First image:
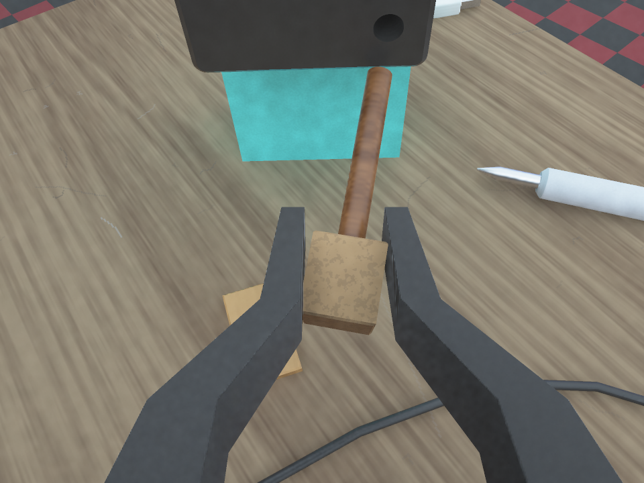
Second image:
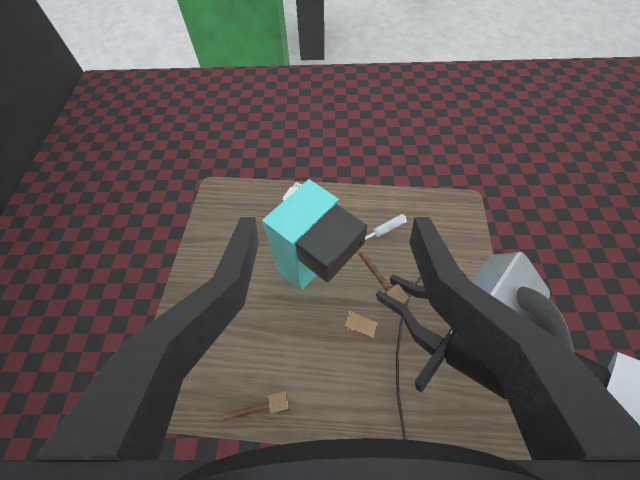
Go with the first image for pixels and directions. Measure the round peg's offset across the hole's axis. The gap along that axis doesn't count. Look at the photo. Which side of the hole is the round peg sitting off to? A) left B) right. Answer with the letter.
A

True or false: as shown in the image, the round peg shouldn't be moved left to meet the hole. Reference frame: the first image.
True

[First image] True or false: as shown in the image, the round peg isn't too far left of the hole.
False

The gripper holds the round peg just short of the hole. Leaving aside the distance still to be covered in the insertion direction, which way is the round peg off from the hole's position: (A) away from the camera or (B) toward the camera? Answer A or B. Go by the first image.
A

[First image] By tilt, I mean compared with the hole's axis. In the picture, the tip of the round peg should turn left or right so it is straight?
left

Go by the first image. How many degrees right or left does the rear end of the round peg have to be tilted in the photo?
13° right.

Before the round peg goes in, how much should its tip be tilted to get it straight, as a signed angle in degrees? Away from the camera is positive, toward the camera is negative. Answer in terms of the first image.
+15°

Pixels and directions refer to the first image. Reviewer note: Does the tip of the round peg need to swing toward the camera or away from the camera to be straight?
The tip needs to swing 15° away from the camera.

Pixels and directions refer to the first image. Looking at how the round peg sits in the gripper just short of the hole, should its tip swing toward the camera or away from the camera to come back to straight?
Its tip should swing 15° away from the camera.
